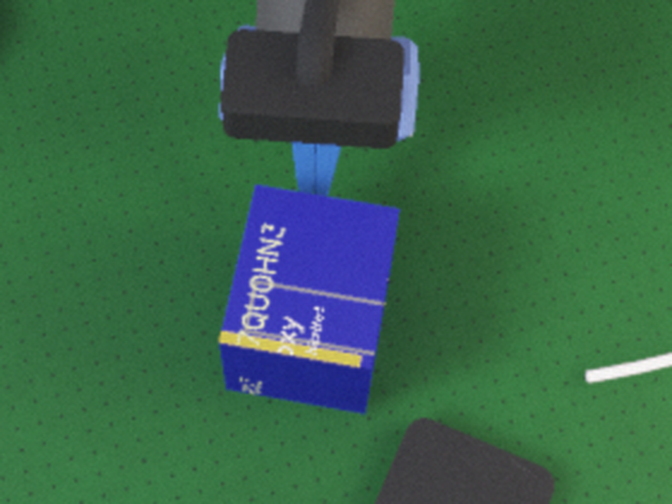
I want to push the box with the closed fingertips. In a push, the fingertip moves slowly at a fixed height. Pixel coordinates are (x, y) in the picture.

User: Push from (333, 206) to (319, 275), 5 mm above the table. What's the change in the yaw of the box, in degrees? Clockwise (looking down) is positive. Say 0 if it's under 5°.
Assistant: 0
